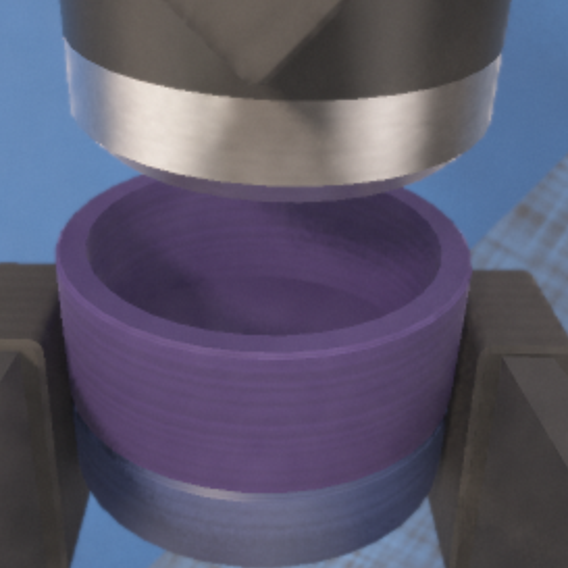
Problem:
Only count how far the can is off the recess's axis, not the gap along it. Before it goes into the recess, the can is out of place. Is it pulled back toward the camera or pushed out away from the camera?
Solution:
Pulled back
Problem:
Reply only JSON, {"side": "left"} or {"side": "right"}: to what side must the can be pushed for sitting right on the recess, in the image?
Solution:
{"side": "left"}
